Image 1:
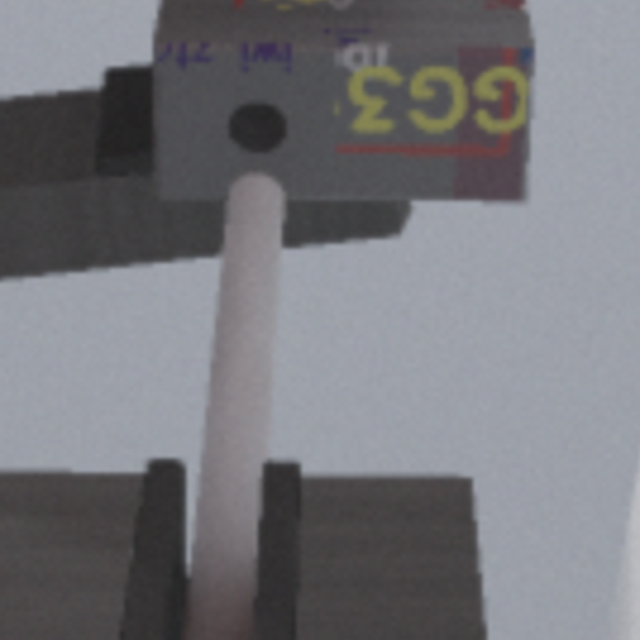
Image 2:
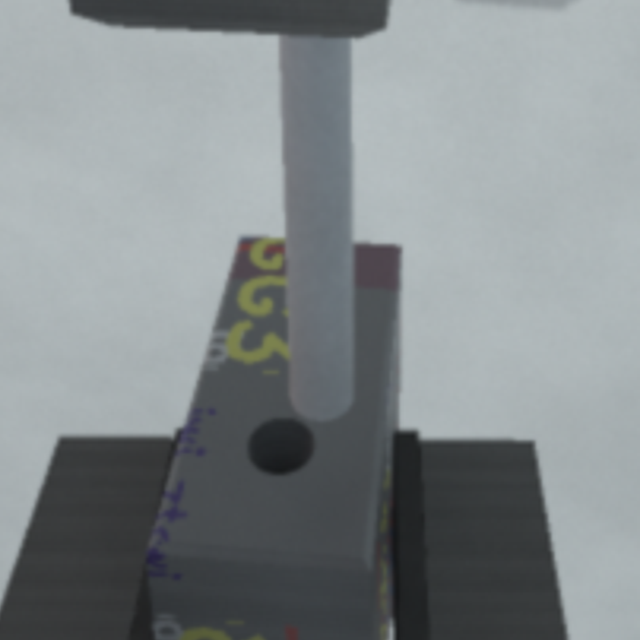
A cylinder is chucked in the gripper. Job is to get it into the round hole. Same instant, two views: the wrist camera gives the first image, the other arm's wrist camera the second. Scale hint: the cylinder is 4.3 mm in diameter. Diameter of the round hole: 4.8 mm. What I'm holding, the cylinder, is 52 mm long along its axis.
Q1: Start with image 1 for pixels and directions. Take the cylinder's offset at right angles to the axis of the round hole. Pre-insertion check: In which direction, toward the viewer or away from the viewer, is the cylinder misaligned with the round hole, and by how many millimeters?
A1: Away from the viewer, 3 mm
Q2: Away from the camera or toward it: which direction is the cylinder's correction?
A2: Toward the camera.
